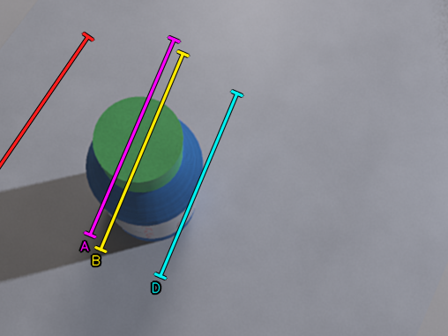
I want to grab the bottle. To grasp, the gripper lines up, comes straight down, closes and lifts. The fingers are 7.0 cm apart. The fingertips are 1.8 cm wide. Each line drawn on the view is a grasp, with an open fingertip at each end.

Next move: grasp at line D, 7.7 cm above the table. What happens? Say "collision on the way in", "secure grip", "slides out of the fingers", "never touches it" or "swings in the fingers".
slides out of the fingers
